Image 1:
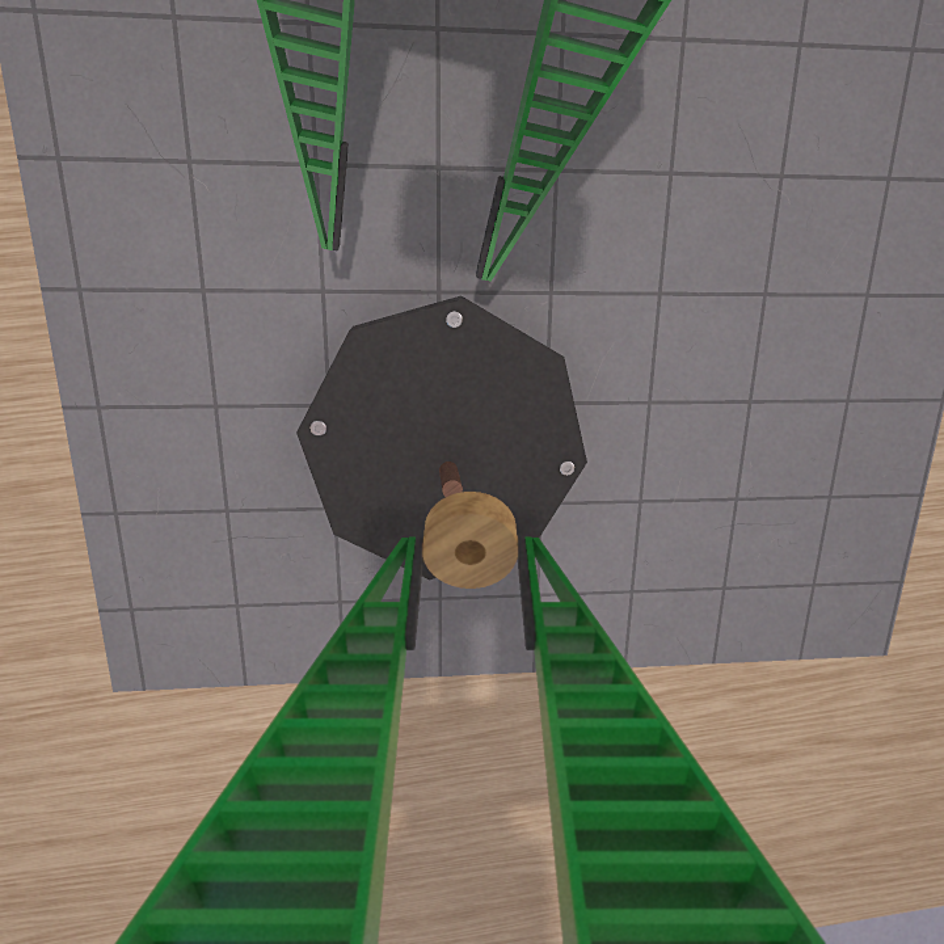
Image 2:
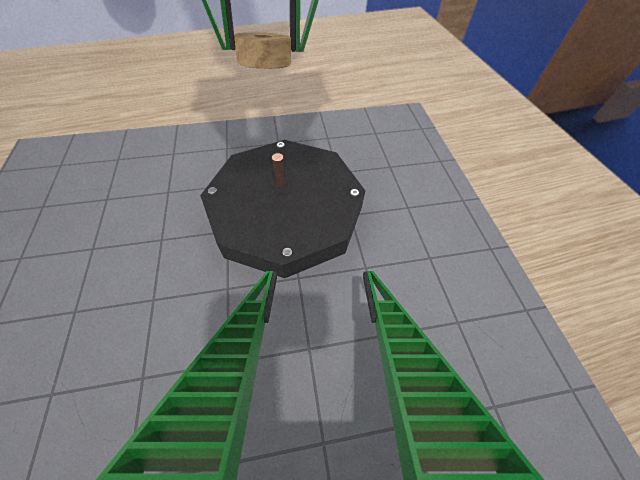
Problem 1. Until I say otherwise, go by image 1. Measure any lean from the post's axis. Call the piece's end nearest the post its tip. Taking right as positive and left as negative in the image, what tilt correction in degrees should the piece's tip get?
-8°
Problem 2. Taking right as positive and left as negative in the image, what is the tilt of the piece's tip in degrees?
8°
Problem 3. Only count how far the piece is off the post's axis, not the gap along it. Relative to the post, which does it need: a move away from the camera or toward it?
away
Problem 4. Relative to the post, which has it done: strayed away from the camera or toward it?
toward
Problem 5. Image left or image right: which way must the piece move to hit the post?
Image left
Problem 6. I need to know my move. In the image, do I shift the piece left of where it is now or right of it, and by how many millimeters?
Left of it, 3 mm
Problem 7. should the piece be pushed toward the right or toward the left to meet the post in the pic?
toward the left
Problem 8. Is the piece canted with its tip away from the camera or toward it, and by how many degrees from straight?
Tip toward the camera, 14°
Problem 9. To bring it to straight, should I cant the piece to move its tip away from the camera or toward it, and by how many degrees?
Tip away from the camera, 14°
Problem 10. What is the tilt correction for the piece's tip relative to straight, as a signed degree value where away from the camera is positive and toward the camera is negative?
+14°
